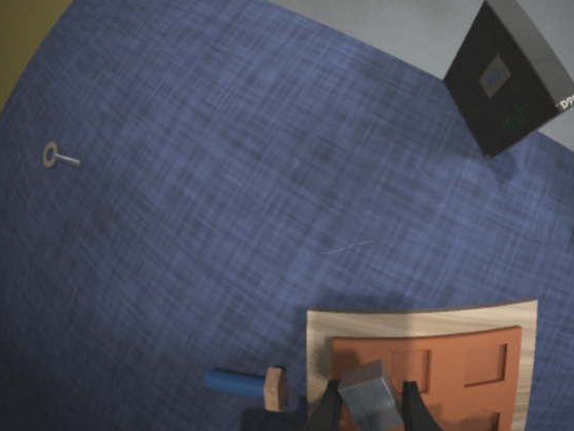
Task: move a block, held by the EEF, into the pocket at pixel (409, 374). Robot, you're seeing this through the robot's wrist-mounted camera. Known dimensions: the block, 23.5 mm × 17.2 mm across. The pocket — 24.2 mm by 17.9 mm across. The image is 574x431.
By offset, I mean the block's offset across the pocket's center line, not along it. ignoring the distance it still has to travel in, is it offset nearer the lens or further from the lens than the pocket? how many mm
nearer the lens, 5.1 mm
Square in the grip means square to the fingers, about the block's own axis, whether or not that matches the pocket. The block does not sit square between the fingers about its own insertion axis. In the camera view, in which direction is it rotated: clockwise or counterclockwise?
Counterclockwise
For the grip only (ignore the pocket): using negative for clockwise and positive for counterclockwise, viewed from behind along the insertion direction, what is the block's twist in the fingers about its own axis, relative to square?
23°
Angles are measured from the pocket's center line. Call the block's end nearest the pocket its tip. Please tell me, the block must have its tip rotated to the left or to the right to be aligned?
To the left.
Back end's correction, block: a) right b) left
a
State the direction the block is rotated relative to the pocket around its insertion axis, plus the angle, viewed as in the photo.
counterclockwise, 24°
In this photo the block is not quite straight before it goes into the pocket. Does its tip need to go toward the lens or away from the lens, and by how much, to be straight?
Toward the lens, 3°
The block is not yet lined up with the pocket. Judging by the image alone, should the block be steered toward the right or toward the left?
Toward the right
